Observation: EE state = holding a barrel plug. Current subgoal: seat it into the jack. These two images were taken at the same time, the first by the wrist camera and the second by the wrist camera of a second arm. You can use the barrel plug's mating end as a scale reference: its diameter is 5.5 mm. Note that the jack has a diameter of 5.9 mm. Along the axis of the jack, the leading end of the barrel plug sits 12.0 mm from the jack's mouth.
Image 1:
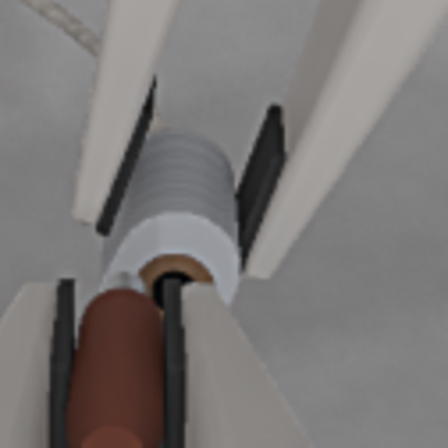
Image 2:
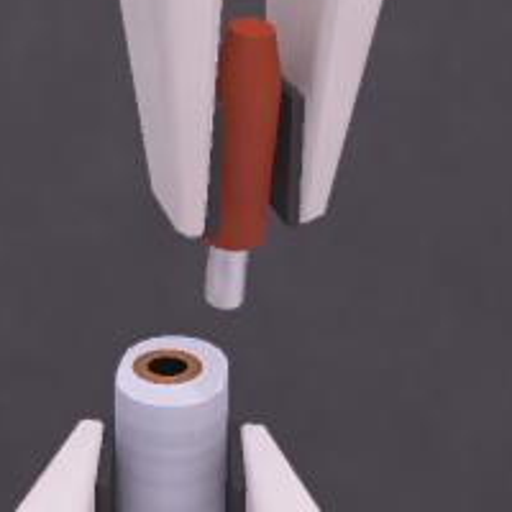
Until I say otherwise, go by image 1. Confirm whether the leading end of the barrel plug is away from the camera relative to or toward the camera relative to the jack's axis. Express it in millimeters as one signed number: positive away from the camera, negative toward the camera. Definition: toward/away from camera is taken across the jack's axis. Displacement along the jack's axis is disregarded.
-7
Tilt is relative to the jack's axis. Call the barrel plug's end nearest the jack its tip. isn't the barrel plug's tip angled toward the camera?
no
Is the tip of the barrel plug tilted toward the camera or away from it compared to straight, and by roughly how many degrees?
Away from the camera, 13°
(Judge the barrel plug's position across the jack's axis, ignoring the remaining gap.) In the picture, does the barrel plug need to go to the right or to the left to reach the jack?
It needs to go to the right.
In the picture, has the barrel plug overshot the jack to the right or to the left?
It has overshot to the left.
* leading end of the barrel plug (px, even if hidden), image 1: [124, 294]
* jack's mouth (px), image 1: [174, 292]
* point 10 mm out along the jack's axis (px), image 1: [174, 342]
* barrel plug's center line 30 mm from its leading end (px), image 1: [115, 407]
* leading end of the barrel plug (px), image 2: [223, 300]
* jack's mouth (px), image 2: [167, 366]
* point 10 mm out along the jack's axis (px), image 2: [167, 298]
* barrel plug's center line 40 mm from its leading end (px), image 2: [251, 34]
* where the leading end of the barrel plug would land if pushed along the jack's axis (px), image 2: [222, 385]
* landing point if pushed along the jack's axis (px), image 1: [127, 236]
